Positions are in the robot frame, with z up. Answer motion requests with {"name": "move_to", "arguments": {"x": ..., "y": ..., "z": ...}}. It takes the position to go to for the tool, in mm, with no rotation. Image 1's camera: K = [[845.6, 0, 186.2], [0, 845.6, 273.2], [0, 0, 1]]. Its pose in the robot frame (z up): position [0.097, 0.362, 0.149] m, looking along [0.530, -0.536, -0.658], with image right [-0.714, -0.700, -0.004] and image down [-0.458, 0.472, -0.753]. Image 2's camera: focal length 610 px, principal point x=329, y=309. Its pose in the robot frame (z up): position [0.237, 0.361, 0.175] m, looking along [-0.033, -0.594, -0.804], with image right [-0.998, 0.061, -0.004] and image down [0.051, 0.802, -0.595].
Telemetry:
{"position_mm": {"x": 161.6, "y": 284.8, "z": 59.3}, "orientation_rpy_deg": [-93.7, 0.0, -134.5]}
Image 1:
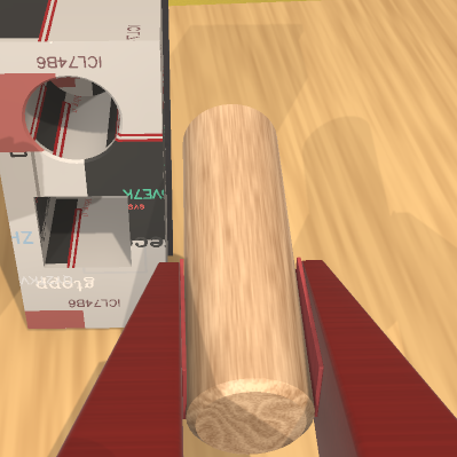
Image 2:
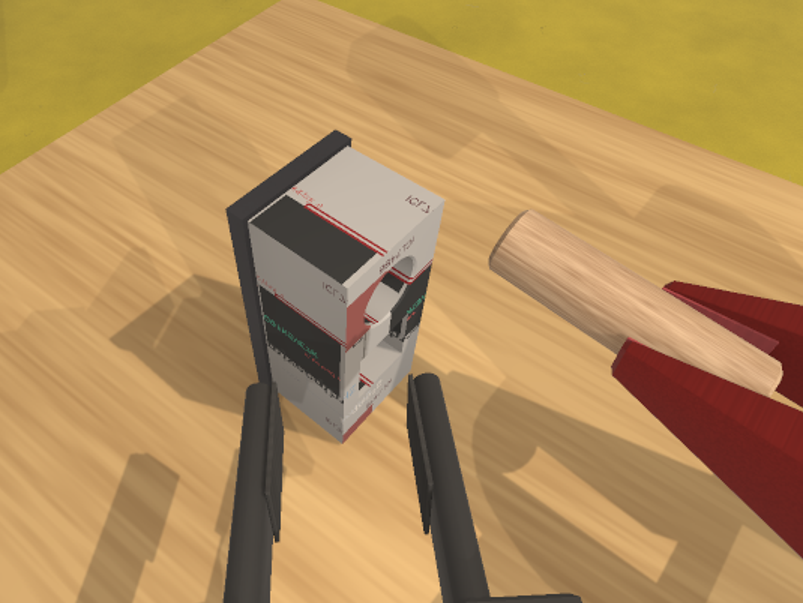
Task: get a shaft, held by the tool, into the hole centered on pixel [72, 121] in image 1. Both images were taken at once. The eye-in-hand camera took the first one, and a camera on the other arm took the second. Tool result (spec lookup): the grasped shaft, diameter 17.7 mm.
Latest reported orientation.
[-93.7, 0.0, -134.5]

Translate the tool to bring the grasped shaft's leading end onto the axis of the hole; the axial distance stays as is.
{"name": "move_to", "arguments": {"x": 183.4, "y": 306.8, "z": 56.3}}
